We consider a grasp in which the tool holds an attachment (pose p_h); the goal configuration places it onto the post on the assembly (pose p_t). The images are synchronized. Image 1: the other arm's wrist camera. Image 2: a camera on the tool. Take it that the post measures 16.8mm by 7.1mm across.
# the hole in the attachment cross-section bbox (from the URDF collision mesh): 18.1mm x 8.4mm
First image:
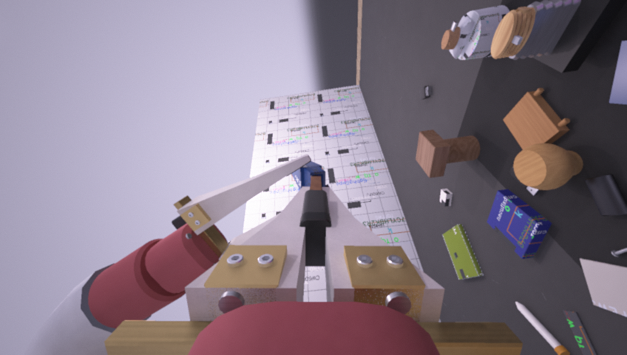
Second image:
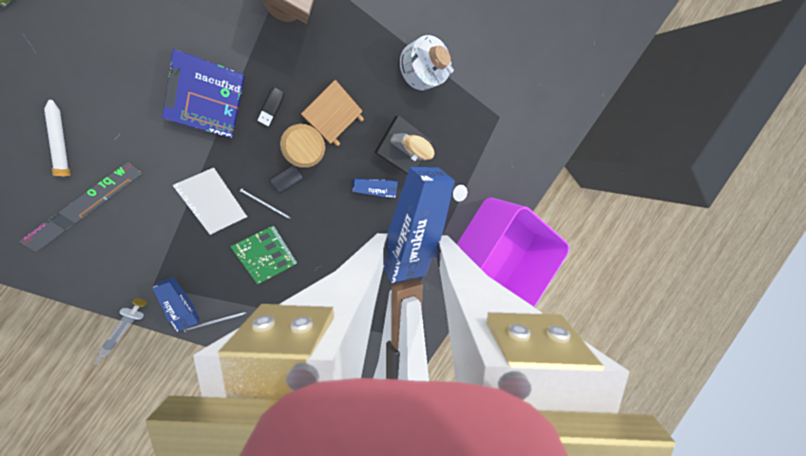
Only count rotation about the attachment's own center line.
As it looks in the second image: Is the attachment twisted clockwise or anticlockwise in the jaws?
anticlockwise
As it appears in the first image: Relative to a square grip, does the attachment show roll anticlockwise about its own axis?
no
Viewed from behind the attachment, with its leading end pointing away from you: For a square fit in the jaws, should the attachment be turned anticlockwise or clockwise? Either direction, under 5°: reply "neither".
clockwise
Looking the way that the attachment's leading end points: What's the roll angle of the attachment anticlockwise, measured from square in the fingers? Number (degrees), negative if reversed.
+29.7
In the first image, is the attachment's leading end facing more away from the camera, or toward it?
toward
